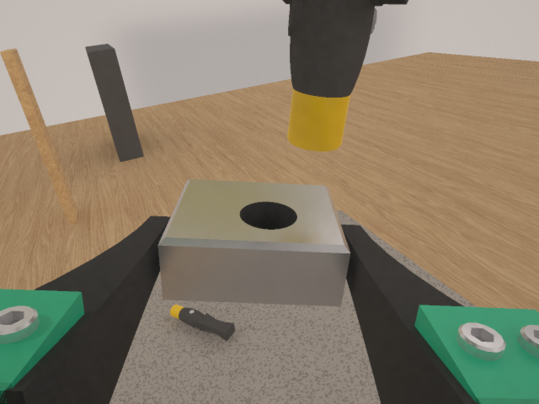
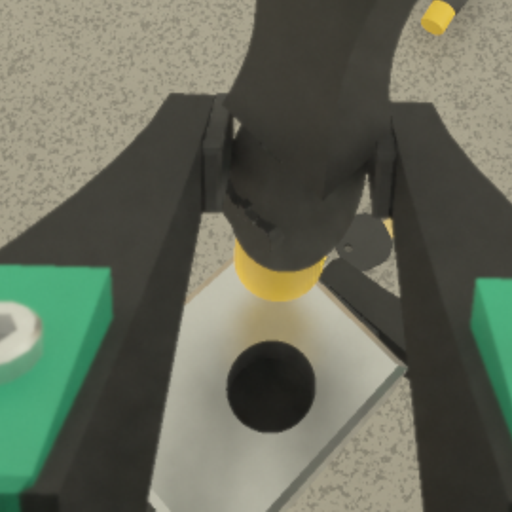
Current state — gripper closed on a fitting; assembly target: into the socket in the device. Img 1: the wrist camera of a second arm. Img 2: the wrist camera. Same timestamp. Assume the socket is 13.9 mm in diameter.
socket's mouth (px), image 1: (268, 214)
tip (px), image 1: (313, 141)
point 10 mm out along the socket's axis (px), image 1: (270, 176)
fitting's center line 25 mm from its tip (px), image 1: (330, 31)
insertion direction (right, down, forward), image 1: [-0.06, 0.89, 0.45]
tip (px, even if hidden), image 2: (278, 259)
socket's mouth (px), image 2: (271, 385)
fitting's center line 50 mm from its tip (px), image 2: (316, 79)
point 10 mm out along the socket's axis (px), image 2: (273, 368)
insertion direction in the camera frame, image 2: [-0.09, 0.56, 0.82]
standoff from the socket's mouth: 15.6 mm
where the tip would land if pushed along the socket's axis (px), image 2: (275, 294)
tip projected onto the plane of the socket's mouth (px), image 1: (307, 198)
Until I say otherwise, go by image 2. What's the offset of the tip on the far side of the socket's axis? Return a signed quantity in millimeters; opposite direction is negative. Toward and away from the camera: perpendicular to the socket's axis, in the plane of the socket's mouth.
14.3
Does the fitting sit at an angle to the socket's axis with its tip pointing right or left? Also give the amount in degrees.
left, 2°
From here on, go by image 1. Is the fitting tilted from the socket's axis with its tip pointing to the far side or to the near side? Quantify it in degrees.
far side, 2°
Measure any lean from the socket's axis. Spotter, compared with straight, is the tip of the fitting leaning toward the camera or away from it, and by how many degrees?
Away from the camera, 2°
